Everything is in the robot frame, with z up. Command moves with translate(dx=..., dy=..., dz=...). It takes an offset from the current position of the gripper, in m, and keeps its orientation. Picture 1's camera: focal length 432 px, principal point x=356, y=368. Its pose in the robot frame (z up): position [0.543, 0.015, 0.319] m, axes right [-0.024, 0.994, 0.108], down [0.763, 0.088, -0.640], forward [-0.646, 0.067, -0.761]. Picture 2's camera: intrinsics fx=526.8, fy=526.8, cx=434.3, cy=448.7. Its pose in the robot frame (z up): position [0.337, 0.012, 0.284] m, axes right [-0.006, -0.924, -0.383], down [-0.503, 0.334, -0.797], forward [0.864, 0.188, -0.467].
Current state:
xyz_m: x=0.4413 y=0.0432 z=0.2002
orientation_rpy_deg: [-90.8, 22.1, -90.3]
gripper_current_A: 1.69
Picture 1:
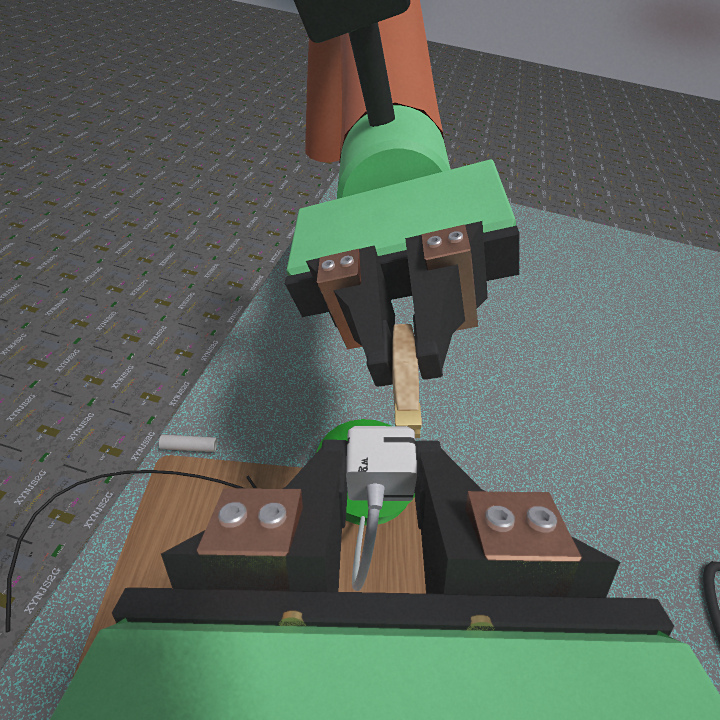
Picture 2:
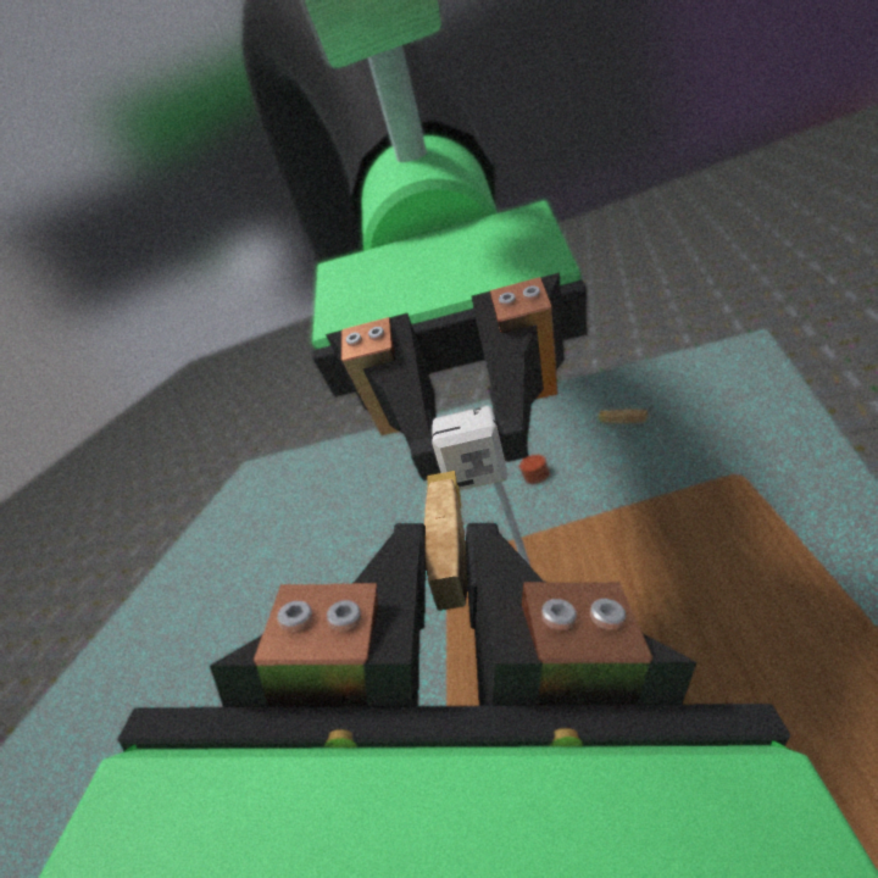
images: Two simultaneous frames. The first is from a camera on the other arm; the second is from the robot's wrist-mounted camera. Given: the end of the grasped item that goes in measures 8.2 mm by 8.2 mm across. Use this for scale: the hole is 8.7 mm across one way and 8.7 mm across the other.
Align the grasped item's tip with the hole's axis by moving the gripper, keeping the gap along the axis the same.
translate(dx=0.0000, dy=-0.0110, dz=0.0003)

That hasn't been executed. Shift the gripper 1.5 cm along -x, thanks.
translate(dx=-0.0150, dy=0.0000, dz=0.0000)
